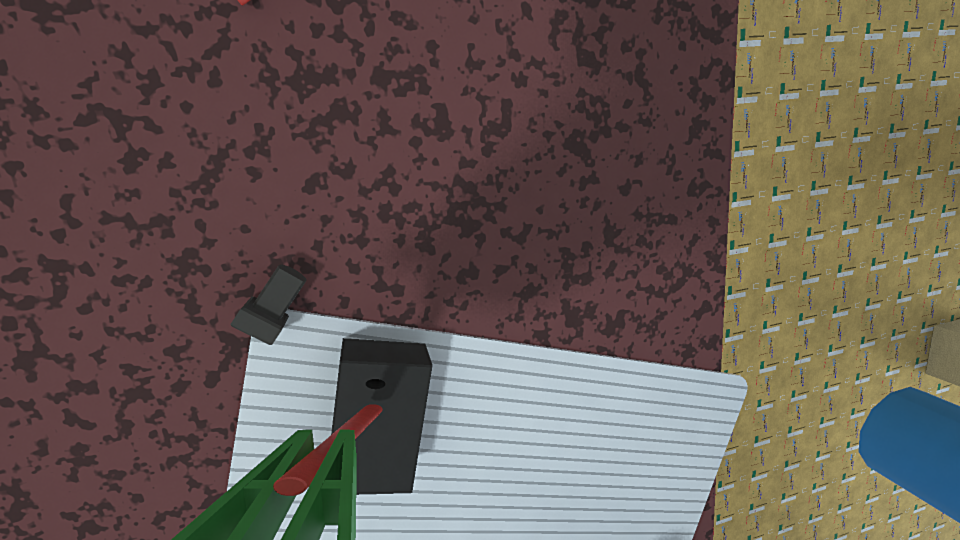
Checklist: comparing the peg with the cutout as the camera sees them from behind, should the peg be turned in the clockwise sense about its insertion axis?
Yes

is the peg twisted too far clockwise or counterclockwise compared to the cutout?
counterclockwise

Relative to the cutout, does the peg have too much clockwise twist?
No.

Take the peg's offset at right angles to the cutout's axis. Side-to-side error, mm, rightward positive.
-1.4 mm

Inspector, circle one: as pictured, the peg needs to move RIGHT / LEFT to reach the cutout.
Right

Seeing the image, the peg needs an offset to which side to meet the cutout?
The right

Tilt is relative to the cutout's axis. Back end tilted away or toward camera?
toward

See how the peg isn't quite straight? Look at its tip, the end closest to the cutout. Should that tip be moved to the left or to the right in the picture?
Left

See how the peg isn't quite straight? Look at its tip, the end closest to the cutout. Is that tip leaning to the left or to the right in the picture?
Right

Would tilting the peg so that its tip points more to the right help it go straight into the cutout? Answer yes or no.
no

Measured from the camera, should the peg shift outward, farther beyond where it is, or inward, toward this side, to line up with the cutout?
Inward

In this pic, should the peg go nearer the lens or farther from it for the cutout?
Nearer

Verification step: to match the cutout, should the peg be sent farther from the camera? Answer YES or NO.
NO
